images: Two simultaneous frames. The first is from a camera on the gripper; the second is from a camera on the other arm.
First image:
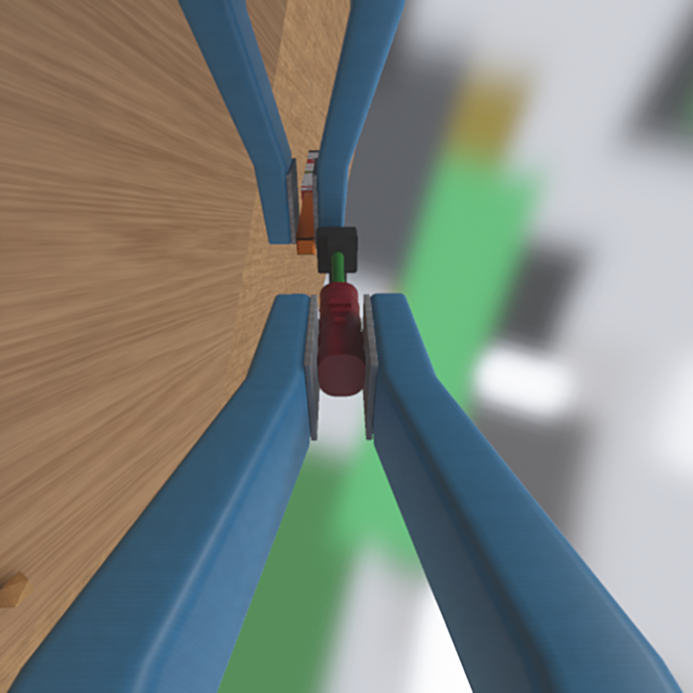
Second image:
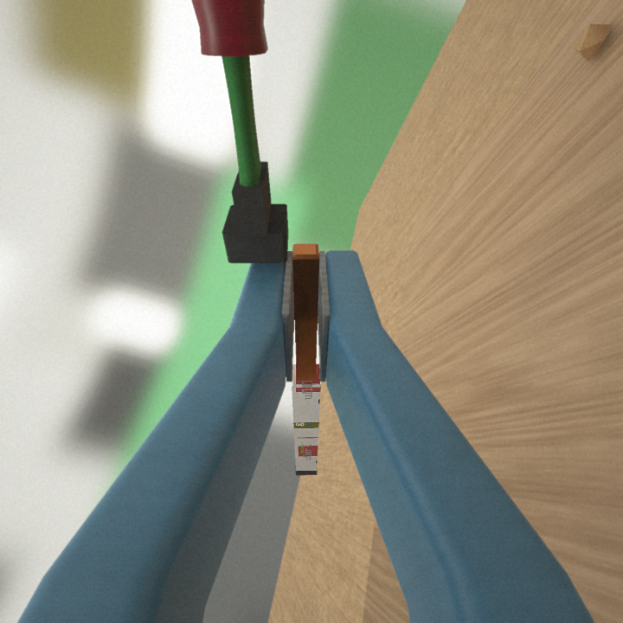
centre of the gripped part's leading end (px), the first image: (336, 245)
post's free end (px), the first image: (305, 247)
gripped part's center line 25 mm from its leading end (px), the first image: (338, 277)
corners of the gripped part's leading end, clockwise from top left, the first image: (316, 226), (356, 226), (356, 263), (318, 263)
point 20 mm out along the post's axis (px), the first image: (301, 273)
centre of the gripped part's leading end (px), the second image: (260, 247)
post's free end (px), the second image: (305, 248)
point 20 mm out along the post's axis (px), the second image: (305, 172)
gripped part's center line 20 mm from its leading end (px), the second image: (250, 168)
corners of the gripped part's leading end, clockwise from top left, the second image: (235, 232), (288, 232), (287, 263), (227, 264)
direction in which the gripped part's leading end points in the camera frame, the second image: [0.01, 0.73, 0.69]
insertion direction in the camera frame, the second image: [0.00, 0.74, 0.67]
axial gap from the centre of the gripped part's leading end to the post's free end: 1.4 mm
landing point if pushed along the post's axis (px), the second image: (260, 251)
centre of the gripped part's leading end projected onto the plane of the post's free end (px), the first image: (336, 243)
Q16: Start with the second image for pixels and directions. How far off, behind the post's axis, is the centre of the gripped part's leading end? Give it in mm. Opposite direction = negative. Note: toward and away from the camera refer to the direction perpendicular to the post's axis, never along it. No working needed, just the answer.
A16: -0.5
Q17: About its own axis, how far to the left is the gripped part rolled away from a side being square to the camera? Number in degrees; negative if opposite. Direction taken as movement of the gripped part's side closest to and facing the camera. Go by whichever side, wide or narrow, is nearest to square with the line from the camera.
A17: 9
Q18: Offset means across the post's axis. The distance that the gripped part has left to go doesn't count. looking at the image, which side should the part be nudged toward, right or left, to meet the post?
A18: right
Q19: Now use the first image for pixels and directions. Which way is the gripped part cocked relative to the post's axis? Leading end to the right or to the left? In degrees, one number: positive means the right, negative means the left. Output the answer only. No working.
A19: 0
